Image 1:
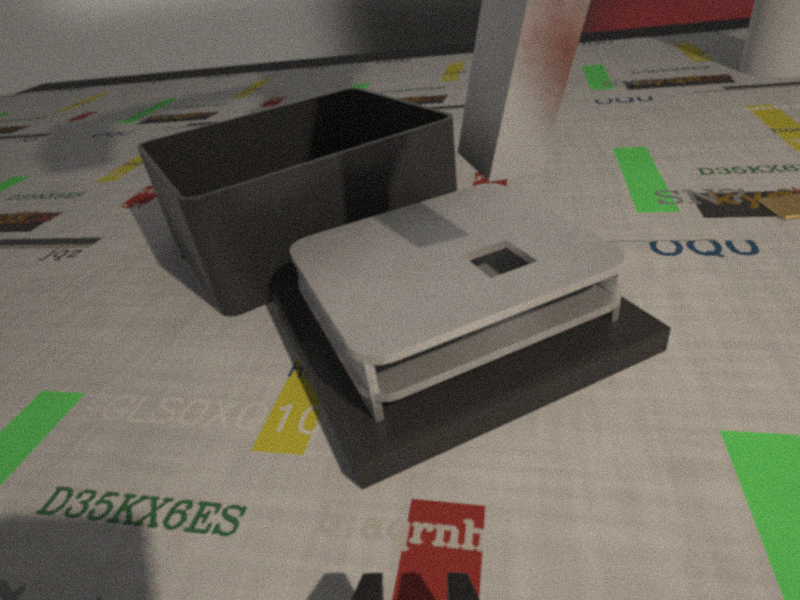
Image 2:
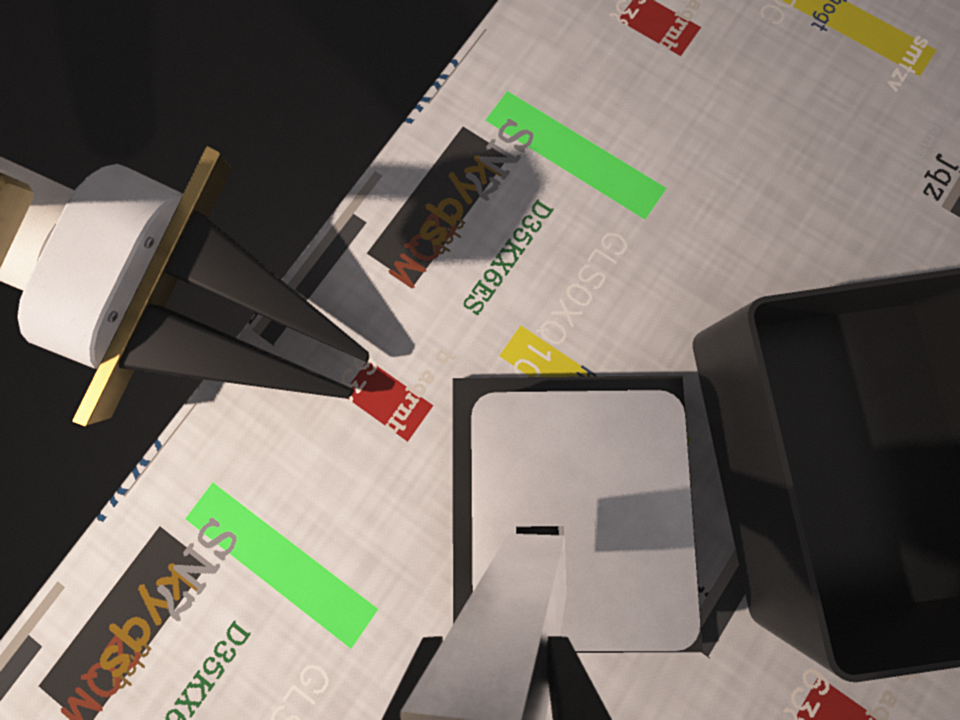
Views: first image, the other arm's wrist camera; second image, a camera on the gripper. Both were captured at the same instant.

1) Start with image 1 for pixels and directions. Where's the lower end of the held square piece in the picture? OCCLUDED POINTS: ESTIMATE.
(498, 162)

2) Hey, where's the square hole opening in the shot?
(499, 258)

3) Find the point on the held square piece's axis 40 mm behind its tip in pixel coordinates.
(528, 30)

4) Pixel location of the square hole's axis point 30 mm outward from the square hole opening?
(498, 182)

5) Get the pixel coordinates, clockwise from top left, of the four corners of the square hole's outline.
(462, 255), (506, 239), (538, 261), (490, 278)

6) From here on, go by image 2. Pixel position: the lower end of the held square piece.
(536, 563)

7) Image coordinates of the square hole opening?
(540, 551)

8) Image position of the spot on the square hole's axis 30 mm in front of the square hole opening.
(547, 565)

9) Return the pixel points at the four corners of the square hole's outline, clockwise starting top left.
(516, 526), (563, 526), (565, 576), (517, 576)

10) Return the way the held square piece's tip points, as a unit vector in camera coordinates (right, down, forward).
[0.22, 0.03, 0.98]

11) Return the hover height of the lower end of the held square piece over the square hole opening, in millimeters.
39.1 mm

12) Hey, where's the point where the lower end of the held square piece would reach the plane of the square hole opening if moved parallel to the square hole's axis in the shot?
(529, 544)

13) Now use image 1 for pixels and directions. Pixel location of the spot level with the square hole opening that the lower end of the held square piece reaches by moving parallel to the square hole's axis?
(499, 265)

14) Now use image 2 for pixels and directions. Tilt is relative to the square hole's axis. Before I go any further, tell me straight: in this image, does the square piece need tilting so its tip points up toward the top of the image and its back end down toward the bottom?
No

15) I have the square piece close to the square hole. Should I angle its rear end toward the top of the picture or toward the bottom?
Top

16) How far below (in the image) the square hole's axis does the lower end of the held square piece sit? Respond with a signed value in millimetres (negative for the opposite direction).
-2.7

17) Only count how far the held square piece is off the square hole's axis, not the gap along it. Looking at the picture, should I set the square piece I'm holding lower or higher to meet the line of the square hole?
lower

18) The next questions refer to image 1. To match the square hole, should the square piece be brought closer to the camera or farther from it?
Farther

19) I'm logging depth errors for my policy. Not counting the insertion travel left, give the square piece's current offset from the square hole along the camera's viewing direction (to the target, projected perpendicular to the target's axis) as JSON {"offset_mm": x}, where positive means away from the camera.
{"offset_mm": -5.3}
